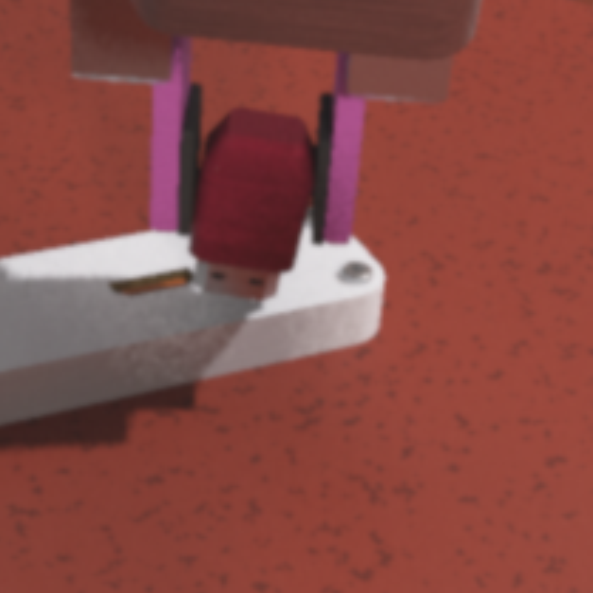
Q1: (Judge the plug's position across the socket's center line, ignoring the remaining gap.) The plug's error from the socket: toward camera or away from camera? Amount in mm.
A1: Toward camera, 6 mm.

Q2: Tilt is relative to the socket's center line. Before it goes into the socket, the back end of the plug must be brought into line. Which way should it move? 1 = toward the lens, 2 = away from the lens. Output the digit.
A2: 2

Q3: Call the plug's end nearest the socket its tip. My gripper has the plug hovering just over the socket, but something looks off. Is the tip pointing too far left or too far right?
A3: Too far left.

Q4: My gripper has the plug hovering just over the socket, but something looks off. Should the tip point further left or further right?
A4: Further right.

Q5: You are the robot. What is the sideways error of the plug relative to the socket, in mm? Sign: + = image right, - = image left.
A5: +13 mm

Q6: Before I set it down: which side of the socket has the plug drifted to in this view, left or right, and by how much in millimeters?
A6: Right, 13 millimeters

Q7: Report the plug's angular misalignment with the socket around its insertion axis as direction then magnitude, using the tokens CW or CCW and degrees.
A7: CW 27
